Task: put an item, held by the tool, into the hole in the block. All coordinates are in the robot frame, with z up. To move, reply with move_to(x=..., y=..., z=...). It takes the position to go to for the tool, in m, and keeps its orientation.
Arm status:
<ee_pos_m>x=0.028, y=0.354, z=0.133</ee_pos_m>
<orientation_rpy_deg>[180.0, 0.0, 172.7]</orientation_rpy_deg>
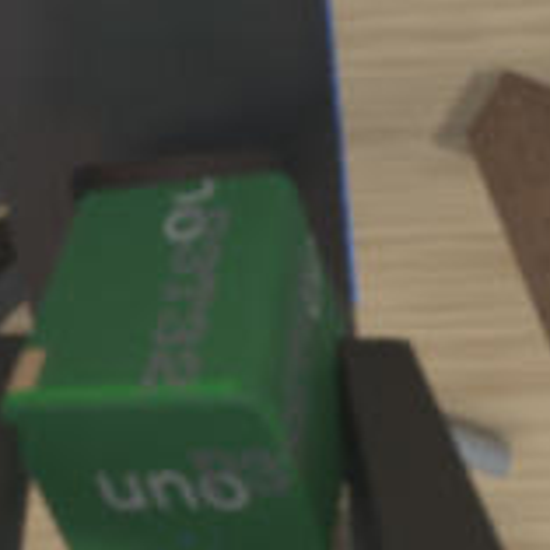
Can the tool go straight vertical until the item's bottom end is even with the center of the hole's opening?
move_to(x=0.028, y=0.354, z=0.124)
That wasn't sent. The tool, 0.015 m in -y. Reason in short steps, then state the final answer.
Now at x=0.028, y=0.354, z=0.133
Move by x=0.000, y=-0.015, z=0.000
x: 0.028 + 0.000 = 0.028
y: 0.354 - 0.015 = 0.339
z: 0.133 + 0.000 = 0.133
So: move_to(x=0.028, y=0.339, z=0.133)
